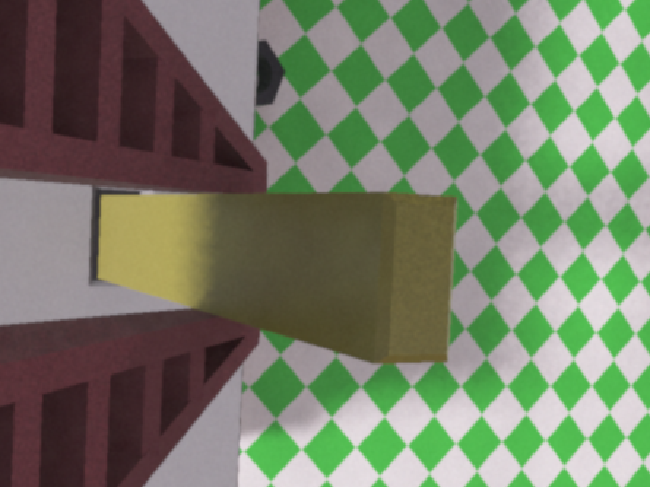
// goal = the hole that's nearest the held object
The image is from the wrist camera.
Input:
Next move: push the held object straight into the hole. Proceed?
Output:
Not yet. Move the held object 0.9 mm away from the camera. Then push it straight in.
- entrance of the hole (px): (121, 235)
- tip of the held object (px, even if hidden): (119, 237)
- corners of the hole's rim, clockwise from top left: (96, 188), (149, 191), (145, 282), (93, 281)
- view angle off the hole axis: 16 degrees
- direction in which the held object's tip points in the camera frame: [-0.43, -0.06, 0.90]
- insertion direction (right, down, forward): [-0.43, -0.06, 0.90]
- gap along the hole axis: 2.1 mm
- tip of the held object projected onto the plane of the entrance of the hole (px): (116, 237)
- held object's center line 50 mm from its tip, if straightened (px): (224, 251)
